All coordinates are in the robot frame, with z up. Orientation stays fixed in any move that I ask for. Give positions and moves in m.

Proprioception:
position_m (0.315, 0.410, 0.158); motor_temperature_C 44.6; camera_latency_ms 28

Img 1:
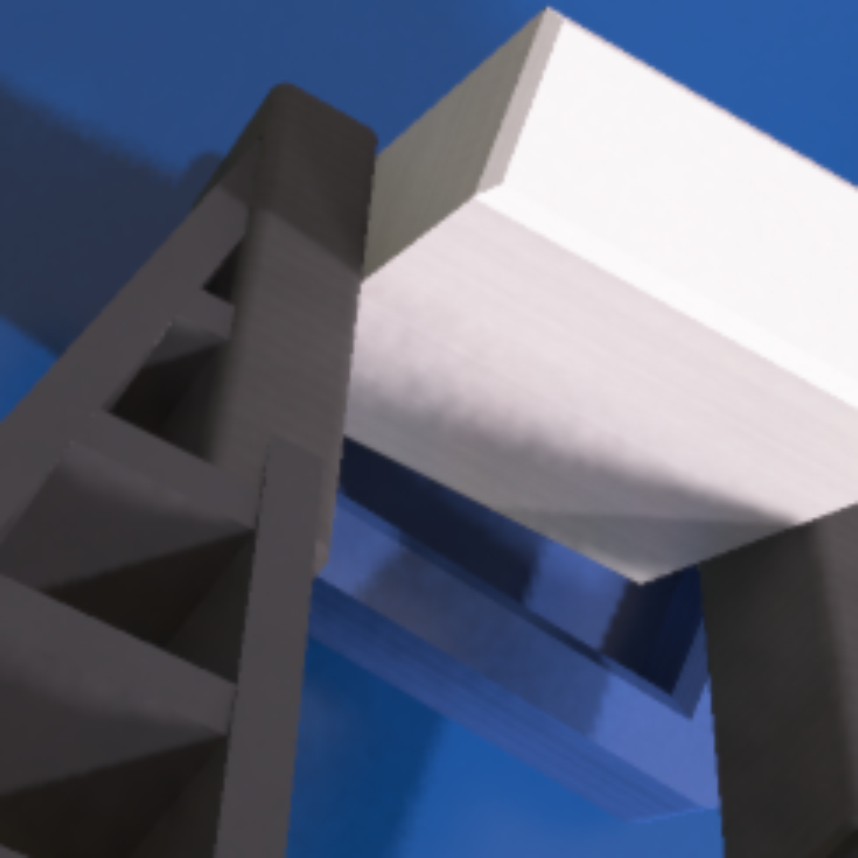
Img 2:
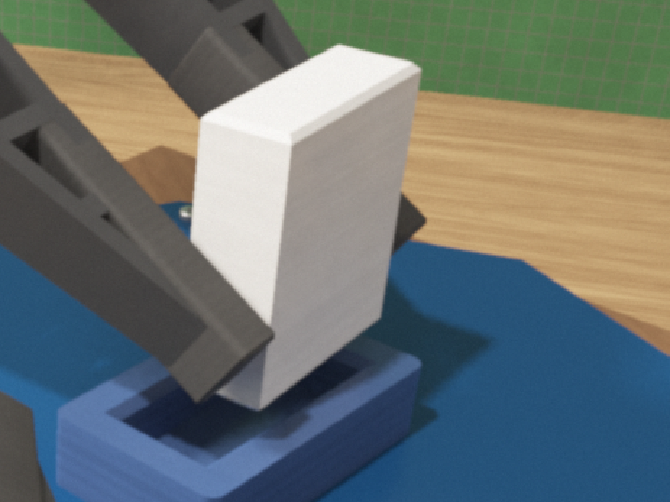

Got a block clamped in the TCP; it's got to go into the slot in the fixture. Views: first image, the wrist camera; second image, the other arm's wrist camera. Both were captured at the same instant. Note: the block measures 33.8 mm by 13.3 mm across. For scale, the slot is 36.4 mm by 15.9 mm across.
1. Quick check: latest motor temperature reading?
44.6 C
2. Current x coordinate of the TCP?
0.315
